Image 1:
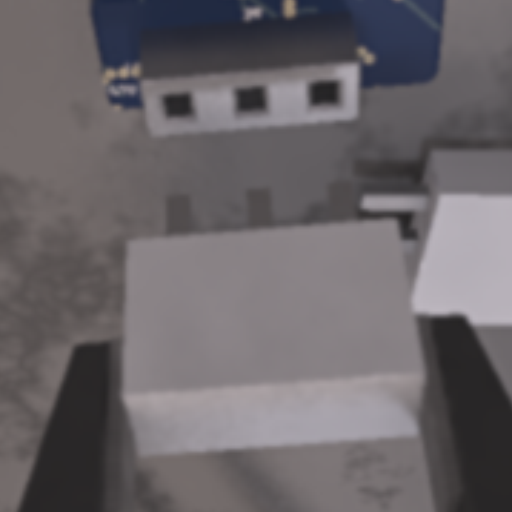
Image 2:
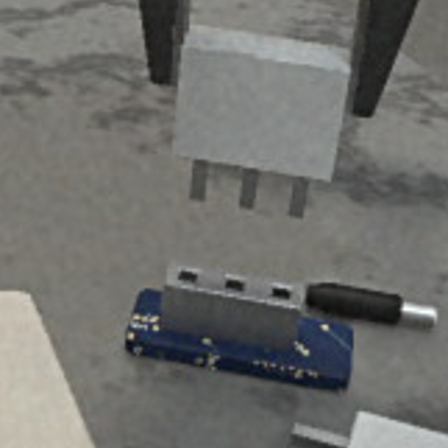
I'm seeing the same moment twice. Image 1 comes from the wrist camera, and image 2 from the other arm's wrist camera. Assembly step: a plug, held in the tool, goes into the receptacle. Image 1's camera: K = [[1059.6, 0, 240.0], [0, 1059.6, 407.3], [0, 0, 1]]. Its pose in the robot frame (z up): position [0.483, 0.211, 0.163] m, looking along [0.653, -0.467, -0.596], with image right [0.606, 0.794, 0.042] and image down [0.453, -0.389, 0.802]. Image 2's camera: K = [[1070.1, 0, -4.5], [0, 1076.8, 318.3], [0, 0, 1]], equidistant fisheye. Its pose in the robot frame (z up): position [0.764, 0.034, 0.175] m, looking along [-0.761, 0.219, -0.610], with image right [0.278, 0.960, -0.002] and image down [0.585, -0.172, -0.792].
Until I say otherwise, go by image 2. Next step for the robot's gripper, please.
It's lined up and straight, so slide it straight in.
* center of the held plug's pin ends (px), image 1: (258, 197)
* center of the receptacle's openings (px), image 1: (251, 102)
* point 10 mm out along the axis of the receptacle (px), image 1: (254, 142)
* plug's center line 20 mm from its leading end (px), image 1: (266, 296)
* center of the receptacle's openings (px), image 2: (235, 282)
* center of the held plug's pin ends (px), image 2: (246, 205)
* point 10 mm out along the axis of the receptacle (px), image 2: (240, 249)
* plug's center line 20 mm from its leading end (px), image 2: (257, 130)
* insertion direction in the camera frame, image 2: [0.00, 0.79, 0.61]
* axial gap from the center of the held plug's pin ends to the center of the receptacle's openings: 22.7 mm
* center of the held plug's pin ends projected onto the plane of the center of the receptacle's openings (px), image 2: (235, 282)
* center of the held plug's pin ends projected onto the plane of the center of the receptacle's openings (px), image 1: (251, 102)
